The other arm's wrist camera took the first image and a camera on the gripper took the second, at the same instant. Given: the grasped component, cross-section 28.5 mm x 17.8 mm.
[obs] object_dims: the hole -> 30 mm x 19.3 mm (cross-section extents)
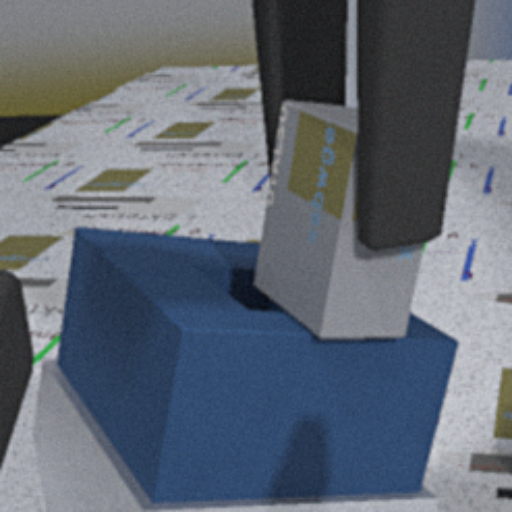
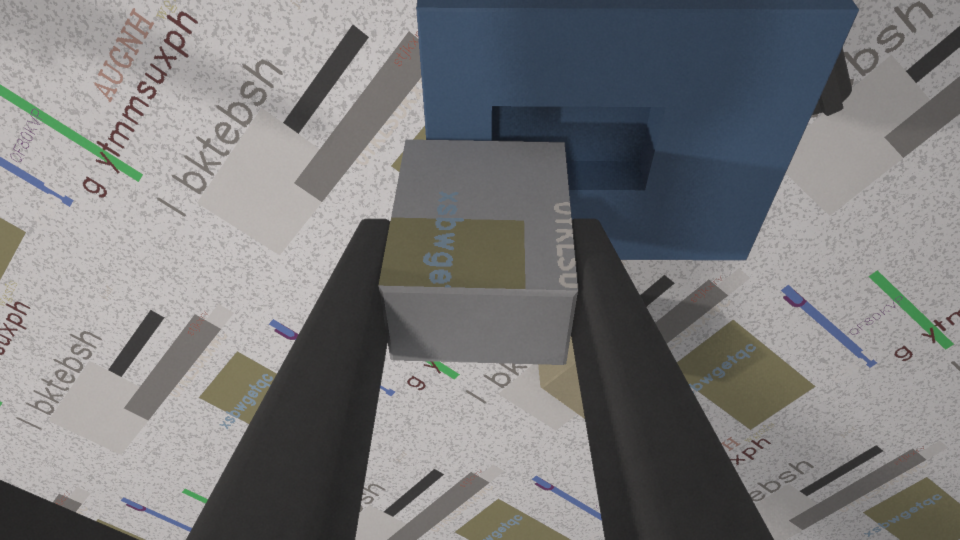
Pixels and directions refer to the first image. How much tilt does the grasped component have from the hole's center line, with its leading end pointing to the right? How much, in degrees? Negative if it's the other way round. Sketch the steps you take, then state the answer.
Leading end at (325, 312)
30 mm back along its center line: (354, 156)
If it were straight, that would be at (359, 156)
The difference has a component of 5.4 px to the left
At about 5.52 px/mm, that's 5.4 / 5.52 = 1.0 mm
Its rear end leans asin(1.0 / 30) = 2° that way, so its leading end points to the right
Answer: 2
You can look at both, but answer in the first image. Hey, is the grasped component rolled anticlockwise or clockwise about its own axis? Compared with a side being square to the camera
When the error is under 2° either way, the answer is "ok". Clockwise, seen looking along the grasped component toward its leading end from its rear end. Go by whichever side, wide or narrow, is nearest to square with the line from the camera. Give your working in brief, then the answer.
Across its leading end, its midline runs from (287, 312) to (362, 312)
Square to the camera, that would run from (283, 304) to (368, 320)
So it's rolled about 31° anticlockwise
Answer: Anticlockwise
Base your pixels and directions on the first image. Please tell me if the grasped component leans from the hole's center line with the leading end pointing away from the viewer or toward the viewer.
Away
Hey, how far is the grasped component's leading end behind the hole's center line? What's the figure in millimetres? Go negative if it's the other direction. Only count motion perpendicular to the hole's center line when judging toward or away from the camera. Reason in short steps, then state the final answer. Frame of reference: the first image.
The first image: leading end at (325, 312), hole at (261, 289)
The second image: leading end at (484, 177), hole at (572, 150)
Let g be the gap along the axis, d the offset away from the first image's camera, and s the offset to the right in the first image
s ≈ 13.2 mm
In the first image it looks -2.0 mm out along the axis: 0.97 g + 0.24 d - 0.01 s = -2.0
In the second image it looks -17.1 mm across the axis (right is positive): 0.75 d - 0.66 s = -17.1
Solving: g = 0.8 mm, d = -11.2 mm
Answer: -11.2
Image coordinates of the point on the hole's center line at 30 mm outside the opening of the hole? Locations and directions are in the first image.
(291, 140)
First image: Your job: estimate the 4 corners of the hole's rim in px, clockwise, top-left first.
(190, 264), (272, 271), (338, 315), (249, 310)
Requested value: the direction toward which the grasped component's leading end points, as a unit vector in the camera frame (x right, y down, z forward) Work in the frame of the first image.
[-0.16, 0.93, 0.34]
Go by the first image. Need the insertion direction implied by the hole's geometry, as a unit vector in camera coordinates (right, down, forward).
[-0.19, 0.94, 0.29]
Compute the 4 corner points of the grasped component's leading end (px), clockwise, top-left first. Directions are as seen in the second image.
(409, 140), (560, 143), (552, 212), (415, 209)
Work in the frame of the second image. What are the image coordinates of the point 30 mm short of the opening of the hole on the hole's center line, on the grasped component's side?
(588, 275)
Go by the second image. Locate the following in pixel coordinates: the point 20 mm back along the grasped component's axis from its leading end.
(481, 252)
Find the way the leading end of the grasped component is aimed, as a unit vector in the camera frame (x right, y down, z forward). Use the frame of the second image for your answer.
[0.03, -0.72, 0.69]
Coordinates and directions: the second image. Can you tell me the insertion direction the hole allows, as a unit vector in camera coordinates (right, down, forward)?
[0.01, -0.76, 0.65]
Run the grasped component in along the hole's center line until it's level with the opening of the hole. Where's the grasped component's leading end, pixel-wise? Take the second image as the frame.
(484, 174)
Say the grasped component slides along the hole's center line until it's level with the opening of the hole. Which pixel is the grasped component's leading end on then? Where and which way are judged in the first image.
(324, 316)
